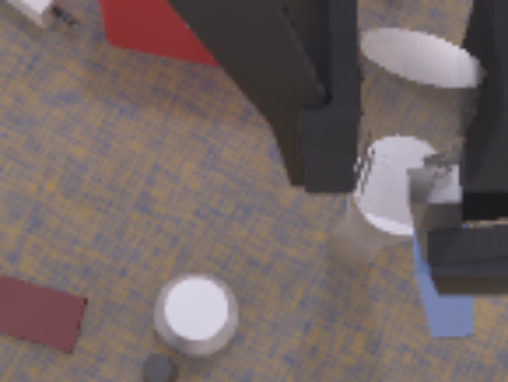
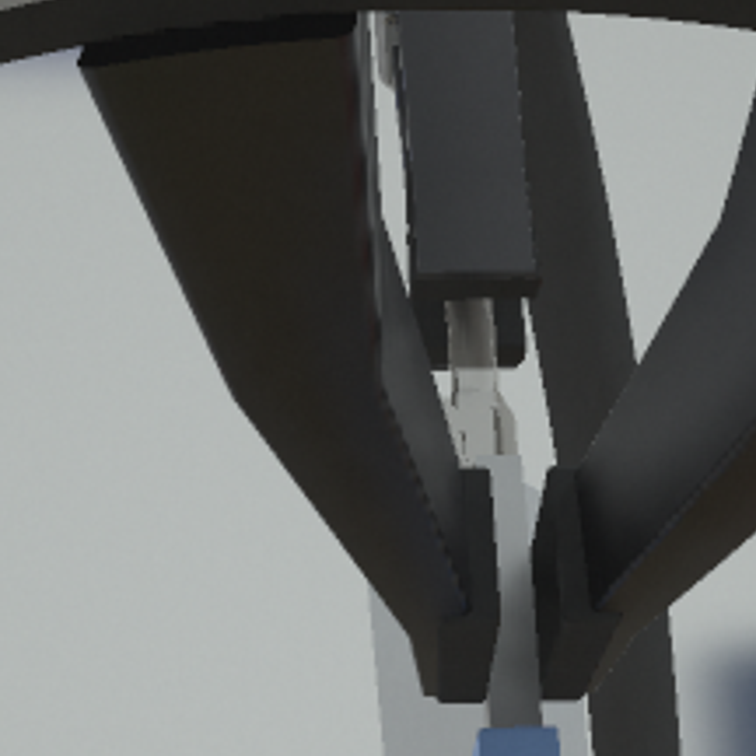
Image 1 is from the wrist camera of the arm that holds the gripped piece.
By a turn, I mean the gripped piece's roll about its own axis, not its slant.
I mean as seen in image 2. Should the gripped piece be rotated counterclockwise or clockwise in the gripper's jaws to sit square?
Clockwise
